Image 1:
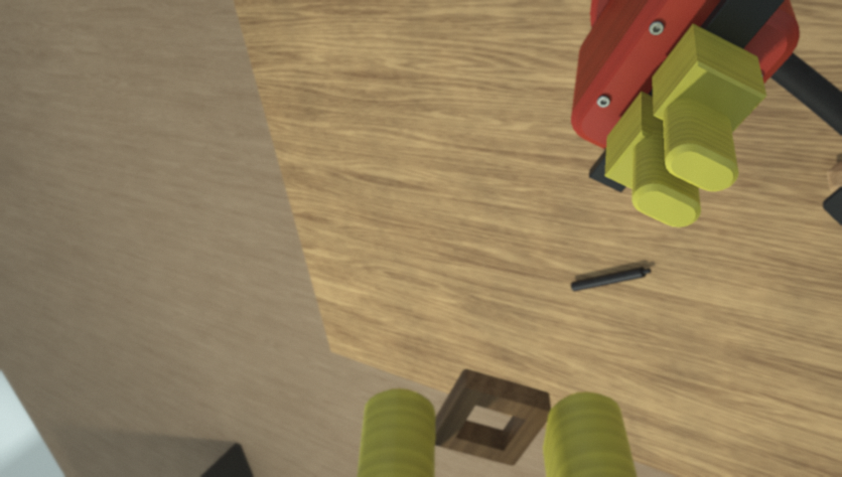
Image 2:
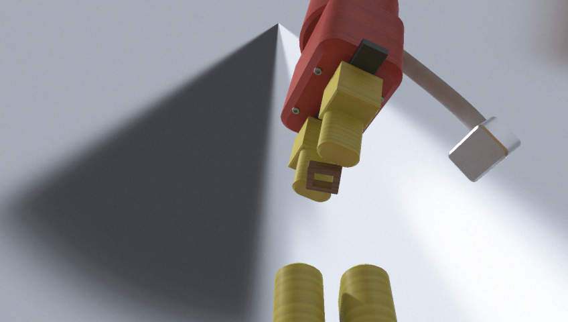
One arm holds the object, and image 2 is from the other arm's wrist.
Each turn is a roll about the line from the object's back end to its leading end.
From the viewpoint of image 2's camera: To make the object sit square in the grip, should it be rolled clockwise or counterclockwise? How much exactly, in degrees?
Clockwise, 19.9°
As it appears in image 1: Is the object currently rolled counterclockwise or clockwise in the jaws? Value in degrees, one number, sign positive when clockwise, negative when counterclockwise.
19.9
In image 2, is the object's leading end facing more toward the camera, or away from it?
Toward
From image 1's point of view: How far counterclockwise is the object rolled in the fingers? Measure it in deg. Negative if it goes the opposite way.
-19.9
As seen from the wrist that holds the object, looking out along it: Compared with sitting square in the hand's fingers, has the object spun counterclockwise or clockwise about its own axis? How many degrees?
Clockwise, 19.9°
